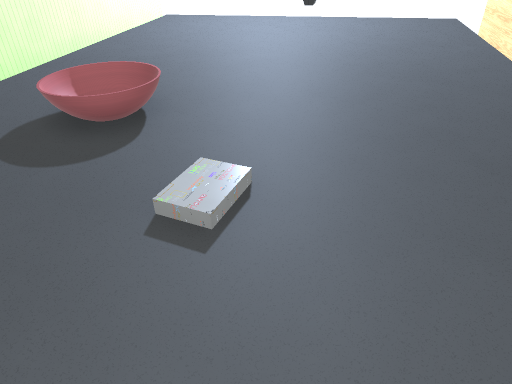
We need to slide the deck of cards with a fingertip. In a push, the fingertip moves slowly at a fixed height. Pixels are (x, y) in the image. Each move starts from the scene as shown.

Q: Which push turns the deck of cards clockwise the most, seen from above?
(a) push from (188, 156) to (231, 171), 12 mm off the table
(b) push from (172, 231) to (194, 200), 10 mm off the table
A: (a)

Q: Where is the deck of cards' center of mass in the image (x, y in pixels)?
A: (205, 189)
